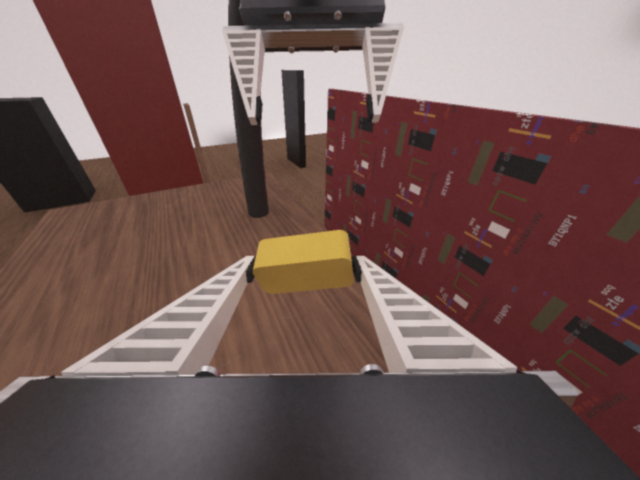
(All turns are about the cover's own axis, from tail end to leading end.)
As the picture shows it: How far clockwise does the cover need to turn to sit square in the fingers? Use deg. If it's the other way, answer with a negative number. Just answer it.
10
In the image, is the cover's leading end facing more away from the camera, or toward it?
Away
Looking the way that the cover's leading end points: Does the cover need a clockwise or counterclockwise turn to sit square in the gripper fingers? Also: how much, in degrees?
Clockwise, 10°
